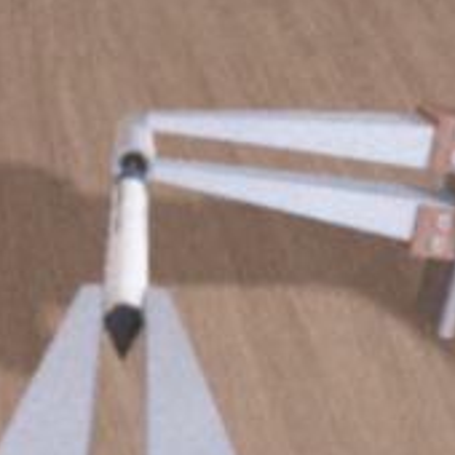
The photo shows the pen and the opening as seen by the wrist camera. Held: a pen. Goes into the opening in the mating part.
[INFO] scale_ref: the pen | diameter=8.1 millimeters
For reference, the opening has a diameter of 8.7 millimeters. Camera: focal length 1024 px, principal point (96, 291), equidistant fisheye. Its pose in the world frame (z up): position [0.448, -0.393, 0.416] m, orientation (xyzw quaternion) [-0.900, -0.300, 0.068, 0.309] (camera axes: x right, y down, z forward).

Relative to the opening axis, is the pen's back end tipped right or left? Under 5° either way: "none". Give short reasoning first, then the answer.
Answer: Leading end at (129, 182)
50 mm back along its center line: (127, 245)
If it were straight, that would be at (127, 245)
The difference has a component of 0.0 px left
At about 4.63 px/mm, that's 0.0 / 4.63 = 0.0 mm
Its back end leans asin(0.0 / 50) = 0° that way
=> none
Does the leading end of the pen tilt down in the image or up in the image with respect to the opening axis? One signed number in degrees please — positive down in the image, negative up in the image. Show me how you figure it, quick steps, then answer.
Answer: Leading end at (129, 182)
50 mm back along its center line: (127, 245)
If it were straight, that would be at (127, 245)
The difference has a component of 0.0 px up in the image
At about 4.37 px/mm, that's 0.0 / 4.37 = 0.0 mm
Its back end leans asin(0.0 / 50) = 0° that way
=> 0
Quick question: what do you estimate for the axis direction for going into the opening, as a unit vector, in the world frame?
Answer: [-0.44, 0.74, -0.52]
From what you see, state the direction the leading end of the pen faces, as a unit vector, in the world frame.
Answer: [-0.44, 0.74, -0.52]
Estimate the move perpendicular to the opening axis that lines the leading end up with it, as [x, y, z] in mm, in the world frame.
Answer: [0.2, 0.8, 1.0]
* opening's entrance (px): (133, 166)
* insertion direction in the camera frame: [0.04, -0.37, 0.93]
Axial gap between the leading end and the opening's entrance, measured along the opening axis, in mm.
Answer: Hard to tell from nearly end-on: roughly 0 to 27 mm. A look from the side would help.
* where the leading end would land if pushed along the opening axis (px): (130, 169)
